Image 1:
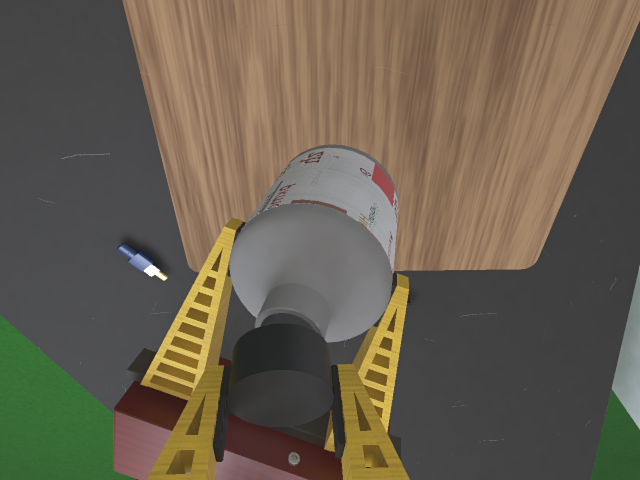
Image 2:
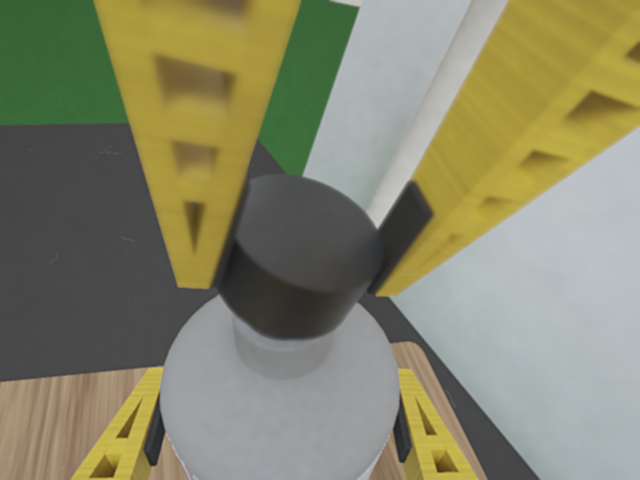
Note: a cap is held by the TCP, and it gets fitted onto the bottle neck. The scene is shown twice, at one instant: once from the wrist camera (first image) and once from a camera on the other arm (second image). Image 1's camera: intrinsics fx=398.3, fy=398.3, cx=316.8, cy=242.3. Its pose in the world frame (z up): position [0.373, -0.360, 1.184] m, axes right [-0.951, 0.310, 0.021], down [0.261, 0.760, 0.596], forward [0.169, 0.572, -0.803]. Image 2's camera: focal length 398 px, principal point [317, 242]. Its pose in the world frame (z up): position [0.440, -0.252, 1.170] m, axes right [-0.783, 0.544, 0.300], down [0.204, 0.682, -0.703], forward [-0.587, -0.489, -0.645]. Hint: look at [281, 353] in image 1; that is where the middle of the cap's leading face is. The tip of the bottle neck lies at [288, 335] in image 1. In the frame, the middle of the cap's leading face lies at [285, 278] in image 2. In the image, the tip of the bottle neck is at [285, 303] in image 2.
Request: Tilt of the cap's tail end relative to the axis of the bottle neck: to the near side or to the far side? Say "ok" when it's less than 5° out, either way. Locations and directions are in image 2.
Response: ok
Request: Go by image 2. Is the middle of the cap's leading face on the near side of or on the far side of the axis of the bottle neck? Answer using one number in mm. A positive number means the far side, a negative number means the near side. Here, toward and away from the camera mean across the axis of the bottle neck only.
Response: 0
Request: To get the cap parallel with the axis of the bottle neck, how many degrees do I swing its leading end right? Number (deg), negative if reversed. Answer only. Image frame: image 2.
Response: 16
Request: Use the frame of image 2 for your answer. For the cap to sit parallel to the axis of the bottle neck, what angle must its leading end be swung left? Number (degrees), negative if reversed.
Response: -16
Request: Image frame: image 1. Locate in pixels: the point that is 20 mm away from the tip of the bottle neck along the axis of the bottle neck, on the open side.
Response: [264, 400]
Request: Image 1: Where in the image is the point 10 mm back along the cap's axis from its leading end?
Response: [281, 390]
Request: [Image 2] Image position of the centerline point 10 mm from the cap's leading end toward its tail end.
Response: [304, 237]
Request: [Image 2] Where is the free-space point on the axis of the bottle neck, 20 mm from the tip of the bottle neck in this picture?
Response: [287, 218]
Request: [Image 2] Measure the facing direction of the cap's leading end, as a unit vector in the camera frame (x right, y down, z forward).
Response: [-0.34, 0.67, 0.66]
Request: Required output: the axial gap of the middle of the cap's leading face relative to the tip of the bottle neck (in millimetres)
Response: 7
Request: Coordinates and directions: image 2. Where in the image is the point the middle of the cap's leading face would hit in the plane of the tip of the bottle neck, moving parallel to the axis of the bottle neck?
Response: [285, 302]
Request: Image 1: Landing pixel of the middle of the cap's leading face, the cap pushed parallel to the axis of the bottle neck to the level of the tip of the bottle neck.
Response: [288, 334]
